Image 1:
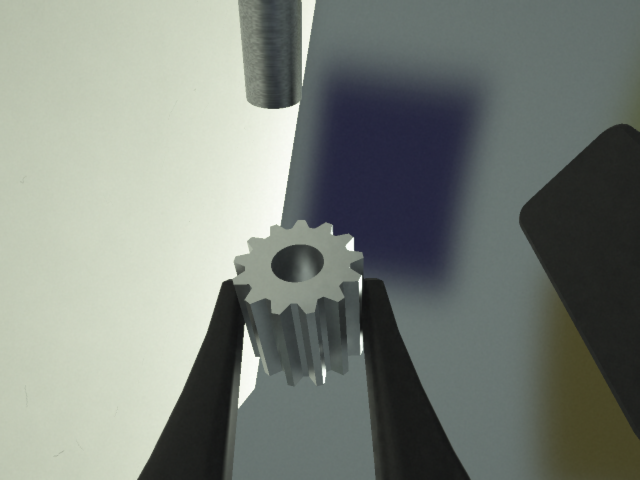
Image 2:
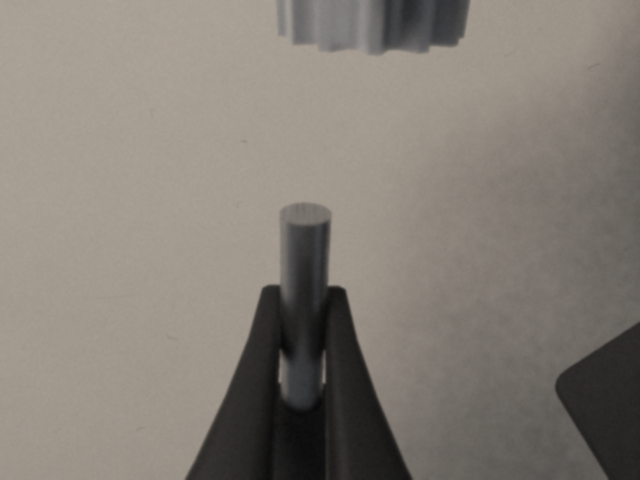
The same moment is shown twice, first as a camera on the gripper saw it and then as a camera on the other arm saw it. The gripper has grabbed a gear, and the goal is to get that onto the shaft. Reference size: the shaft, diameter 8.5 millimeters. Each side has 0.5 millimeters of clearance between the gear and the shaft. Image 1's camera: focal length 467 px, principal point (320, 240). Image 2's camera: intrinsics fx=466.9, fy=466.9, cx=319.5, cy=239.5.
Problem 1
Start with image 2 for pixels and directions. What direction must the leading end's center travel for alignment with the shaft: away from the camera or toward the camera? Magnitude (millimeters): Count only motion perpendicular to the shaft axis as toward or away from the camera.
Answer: 2.9 mm away

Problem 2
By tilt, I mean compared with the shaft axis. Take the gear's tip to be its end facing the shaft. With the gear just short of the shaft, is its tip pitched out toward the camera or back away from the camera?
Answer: Back away from the camera

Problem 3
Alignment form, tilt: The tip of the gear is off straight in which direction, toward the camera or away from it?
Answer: The tip is off straight by 5° away from the camera.

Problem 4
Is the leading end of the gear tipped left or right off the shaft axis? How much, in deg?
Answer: 2° right

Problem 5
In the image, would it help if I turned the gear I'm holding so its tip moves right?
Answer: No

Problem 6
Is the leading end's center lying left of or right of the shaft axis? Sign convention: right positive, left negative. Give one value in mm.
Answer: 8.0

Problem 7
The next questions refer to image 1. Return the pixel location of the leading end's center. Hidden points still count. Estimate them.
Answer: (297, 262)

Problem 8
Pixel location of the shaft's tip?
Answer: (274, 96)

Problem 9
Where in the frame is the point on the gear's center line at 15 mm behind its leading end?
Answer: (305, 314)

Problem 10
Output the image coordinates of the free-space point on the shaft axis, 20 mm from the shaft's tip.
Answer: (279, 202)

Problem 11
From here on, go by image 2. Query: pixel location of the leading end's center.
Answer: (369, 33)

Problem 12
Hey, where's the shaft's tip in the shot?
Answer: (305, 213)

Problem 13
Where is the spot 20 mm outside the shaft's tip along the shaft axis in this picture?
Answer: (308, 87)

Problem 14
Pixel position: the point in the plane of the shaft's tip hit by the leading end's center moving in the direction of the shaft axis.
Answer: (354, 223)

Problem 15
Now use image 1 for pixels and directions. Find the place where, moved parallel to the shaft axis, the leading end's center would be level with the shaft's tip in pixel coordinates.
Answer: (295, 120)

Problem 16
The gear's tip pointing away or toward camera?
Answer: toward

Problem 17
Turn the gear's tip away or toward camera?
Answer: away
